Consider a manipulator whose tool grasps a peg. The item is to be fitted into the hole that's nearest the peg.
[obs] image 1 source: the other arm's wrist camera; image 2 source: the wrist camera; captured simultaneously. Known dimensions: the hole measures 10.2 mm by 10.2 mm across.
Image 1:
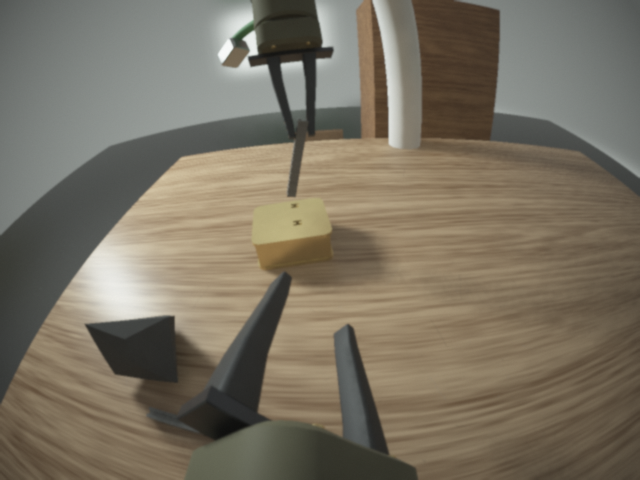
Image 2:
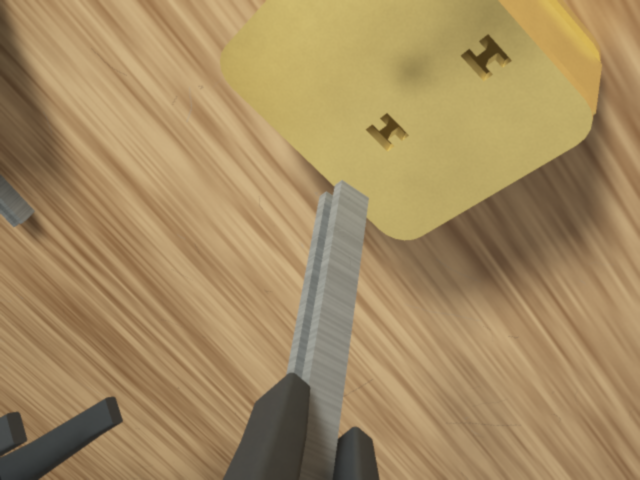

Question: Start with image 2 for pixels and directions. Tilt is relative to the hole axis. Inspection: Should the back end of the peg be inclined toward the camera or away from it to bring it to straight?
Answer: The back end should be inclined 5° toward the camera.
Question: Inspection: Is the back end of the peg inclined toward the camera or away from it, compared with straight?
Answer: The back end is inclined 5° away from the camera.
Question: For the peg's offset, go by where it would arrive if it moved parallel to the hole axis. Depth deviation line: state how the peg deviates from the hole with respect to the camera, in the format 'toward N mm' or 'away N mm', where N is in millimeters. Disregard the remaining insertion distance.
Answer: toward 0.9 mm
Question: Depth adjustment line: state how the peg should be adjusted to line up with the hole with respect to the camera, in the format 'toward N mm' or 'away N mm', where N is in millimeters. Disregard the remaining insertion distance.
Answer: away 0.9 mm
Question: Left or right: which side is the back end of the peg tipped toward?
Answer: Right
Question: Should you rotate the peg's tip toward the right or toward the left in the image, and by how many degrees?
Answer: Toward the right, 14°
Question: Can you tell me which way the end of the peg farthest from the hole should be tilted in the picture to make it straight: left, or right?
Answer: Left
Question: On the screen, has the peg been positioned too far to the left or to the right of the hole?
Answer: It has been positioned too far to the left.
